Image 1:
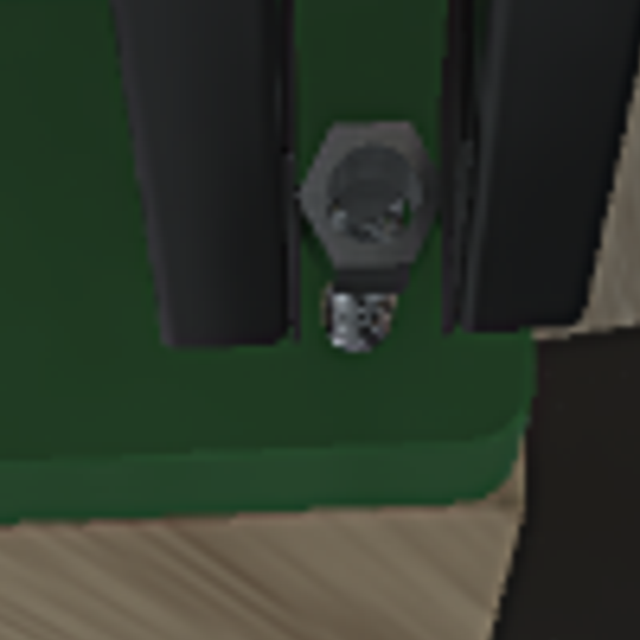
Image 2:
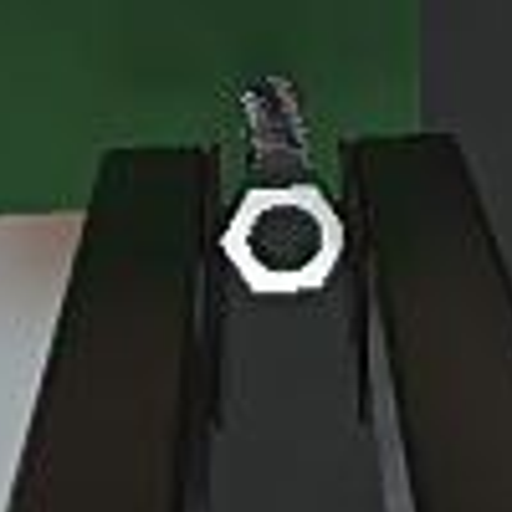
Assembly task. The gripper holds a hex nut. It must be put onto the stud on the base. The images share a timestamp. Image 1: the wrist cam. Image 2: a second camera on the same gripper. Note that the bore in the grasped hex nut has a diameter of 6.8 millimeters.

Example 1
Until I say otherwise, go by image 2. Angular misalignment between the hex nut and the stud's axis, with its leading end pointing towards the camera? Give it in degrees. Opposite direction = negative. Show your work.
If it were straight, the hex nut would be seen about 22° from end-on
It's seen about 24° from end-on
Its back end leans 24 - 22 = 2° further from the camera, so its leading end points nearer to the camera
Answer: +2
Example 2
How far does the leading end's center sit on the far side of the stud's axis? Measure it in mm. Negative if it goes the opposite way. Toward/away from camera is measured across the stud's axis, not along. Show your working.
Image 2: leading end at (281, 215), stud at (279, 177)
Image 1: leading end at (368, 227), stud at (367, 183)
Let g be the gap along the axis, d the offset away from image 2's camera, and s the offset to the right in image 2
s ≈ -0.1 mm
In image 2 it looks 3.5 mm out along the axis: 0.35 g + 0.94 d = 3.5
In image 1 it looks -2.8 mm out along the axis: 0.45 g - 0.89 d + 0.11 s = -2.8
Solving: g = 0.7 mm, d = 3.5 mm
Answer: +3.5
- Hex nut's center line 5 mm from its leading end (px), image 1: (372, 195)
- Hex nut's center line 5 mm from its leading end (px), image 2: (285, 238)
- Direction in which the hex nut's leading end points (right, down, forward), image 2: [-0.04, -0.37, 0.93]
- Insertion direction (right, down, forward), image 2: [-0.02, -0.34, 0.94]
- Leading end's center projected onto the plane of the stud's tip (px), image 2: (281, 213)
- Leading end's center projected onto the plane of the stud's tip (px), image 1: (368, 232)
